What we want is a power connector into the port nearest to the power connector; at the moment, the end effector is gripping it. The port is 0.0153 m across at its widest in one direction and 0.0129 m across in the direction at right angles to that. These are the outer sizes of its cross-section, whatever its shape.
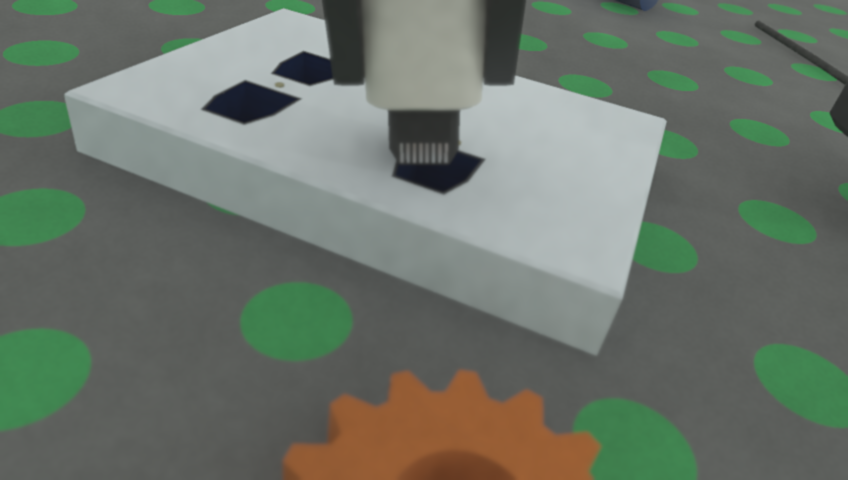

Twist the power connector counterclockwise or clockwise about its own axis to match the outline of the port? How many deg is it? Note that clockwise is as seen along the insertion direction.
23° clockwise
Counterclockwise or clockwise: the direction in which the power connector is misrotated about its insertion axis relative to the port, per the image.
counterclockwise
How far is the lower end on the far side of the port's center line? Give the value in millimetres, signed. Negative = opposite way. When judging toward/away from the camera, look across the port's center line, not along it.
2.2
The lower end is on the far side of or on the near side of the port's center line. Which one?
far side
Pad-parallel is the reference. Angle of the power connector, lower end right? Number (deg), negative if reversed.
0
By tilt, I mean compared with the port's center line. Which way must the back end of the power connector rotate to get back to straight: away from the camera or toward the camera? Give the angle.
Toward the camera, 3°
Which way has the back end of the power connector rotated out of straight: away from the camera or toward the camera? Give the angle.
Away from the camera, 3°
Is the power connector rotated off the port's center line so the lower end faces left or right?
right
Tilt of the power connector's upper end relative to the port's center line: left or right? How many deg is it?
8° left
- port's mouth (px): (435, 165)
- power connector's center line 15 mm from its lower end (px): (423, 64)
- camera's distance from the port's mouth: 11.1 cm
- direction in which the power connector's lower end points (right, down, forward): [0.00, 0.83, 0.55]
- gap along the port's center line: 2.3 mm
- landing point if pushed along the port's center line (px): (422, 157)
